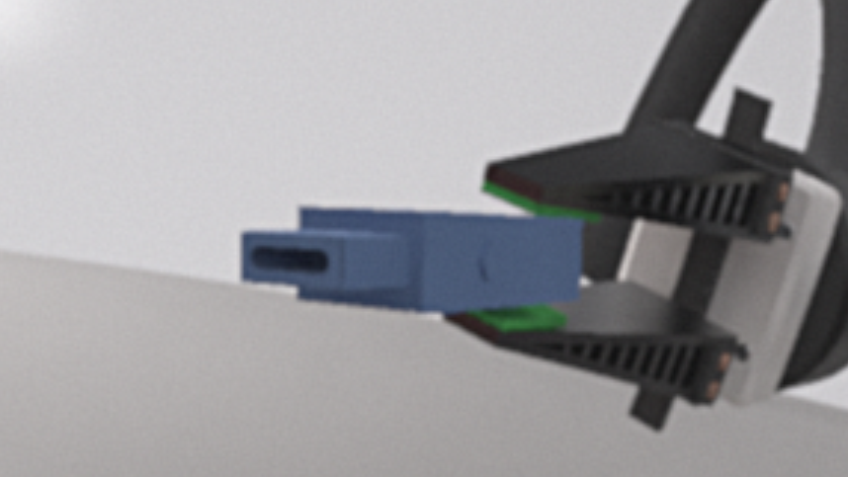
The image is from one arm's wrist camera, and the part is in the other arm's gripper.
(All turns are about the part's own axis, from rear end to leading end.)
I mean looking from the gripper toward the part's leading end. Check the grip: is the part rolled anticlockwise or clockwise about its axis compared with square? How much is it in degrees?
18° clockwise
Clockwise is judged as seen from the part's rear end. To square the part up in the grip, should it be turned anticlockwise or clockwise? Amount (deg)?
18° anticlockwise
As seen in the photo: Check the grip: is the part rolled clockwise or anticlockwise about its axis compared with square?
anticlockwise
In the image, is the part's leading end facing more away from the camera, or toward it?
toward
